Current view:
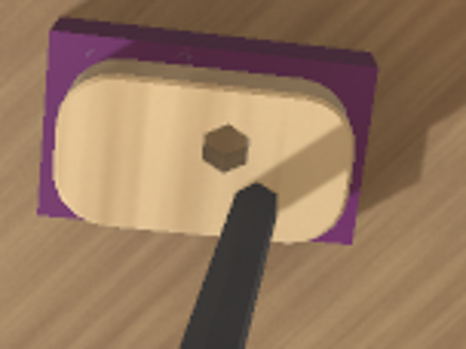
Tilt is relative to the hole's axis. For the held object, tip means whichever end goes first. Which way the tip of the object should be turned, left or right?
It should be turned to the left.
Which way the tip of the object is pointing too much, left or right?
It points too much to the right.
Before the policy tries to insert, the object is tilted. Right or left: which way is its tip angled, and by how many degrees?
Right, 7 degrees
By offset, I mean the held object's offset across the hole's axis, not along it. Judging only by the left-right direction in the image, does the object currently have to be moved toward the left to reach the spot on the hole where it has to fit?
Yes
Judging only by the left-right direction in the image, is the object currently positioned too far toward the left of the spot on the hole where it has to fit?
No
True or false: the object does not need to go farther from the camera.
True
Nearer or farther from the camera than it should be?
farther
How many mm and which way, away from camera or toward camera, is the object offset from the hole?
8.4 mm away from the camera.
